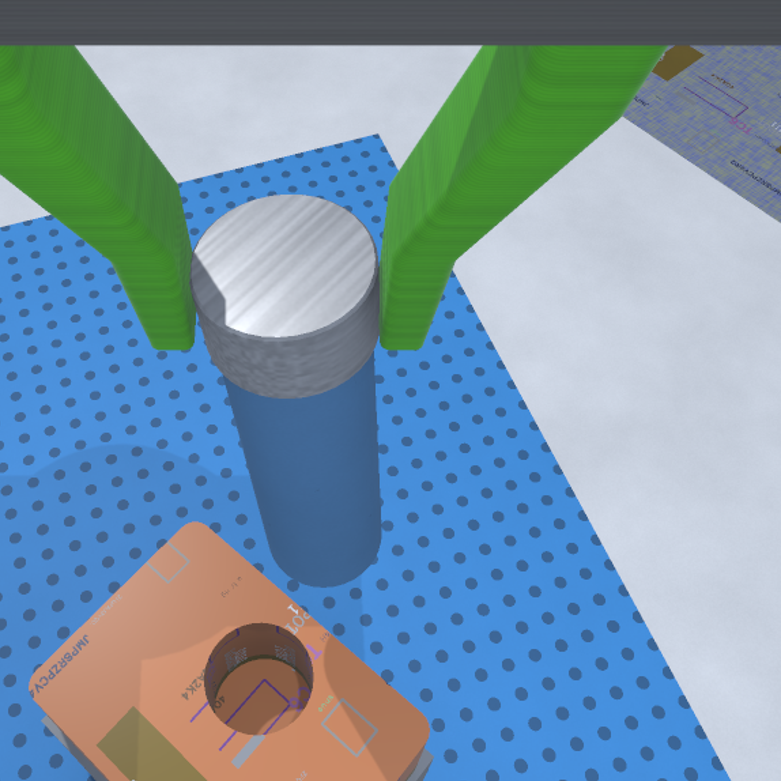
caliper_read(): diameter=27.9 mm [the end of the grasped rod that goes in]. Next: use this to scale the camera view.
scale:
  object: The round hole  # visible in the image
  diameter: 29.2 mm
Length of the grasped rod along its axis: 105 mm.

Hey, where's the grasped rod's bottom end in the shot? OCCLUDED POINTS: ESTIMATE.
[325, 535]
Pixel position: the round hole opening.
[258, 677]
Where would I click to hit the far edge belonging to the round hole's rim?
[257, 622]
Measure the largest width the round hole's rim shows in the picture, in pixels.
113
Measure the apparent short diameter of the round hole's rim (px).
108
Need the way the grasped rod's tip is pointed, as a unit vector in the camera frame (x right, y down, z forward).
[0.08, 0.59, 0.80]
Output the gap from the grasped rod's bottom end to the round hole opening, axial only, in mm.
41
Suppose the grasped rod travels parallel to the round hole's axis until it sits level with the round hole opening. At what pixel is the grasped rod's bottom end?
[323, 593]
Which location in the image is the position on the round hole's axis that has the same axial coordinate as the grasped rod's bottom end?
[251, 628]
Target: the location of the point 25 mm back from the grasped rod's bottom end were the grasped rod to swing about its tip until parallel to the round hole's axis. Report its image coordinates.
[326, 491]
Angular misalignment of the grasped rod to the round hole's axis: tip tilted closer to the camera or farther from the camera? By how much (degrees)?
1.5 degrees closer
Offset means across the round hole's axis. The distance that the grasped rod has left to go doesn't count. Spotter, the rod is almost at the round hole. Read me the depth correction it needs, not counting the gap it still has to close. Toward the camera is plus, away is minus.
+22 mm
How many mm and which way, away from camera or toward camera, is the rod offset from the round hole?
22 mm away from the camera.
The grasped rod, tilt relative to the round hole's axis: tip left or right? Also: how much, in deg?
4.3 degrees right
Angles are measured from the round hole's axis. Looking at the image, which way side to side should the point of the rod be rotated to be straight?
Left
